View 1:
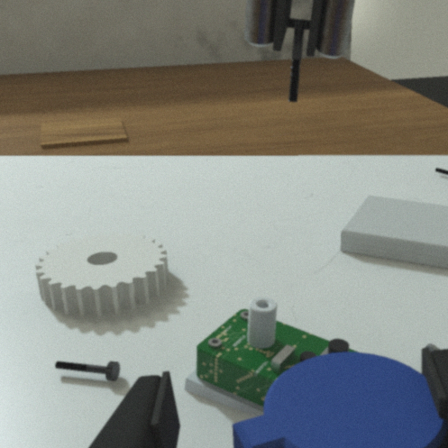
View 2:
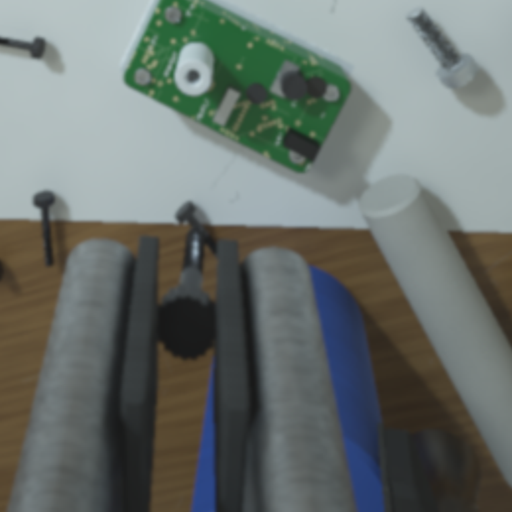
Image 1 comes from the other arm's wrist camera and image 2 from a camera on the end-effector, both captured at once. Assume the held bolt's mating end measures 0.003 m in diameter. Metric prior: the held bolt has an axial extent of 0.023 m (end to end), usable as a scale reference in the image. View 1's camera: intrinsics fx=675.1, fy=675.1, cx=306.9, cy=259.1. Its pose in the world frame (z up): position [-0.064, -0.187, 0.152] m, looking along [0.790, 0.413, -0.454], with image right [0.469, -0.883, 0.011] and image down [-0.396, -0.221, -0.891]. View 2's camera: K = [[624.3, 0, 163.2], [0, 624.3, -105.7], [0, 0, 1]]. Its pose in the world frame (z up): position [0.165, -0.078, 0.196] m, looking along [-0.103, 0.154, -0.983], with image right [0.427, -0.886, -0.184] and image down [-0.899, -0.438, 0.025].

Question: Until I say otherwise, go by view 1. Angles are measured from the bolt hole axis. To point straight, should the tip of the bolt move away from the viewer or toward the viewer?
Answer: away

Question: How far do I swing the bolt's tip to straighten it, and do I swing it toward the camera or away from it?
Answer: 9°, away from the camera

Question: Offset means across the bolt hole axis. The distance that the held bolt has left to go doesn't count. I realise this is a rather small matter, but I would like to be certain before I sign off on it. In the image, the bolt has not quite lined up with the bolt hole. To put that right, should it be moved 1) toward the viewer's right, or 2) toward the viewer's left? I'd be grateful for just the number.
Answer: 2

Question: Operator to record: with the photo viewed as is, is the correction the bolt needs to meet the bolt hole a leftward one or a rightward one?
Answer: Leftward

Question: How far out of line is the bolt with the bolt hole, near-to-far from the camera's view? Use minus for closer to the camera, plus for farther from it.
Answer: +1 mm

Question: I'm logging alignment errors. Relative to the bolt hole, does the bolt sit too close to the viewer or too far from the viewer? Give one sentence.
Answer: It sits too far from the viewer.

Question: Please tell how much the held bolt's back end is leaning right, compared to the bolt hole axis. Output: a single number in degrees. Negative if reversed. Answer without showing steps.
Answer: 1
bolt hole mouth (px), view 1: [263, 303]
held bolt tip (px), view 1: [292, 101]
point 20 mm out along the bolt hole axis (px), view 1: [266, 253]
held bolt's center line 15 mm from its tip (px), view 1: [297, 48]
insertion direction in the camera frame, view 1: [-0.09, 0.87, 0.49]
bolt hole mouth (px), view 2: [193, 78]
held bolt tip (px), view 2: [196, 236]
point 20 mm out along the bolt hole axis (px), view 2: [188, 108]
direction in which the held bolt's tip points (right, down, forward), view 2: [0.10, 0.09, 0.99]
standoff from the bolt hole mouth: 71 mm
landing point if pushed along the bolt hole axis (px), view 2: [210, 73]
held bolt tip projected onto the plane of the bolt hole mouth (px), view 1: [276, 303]
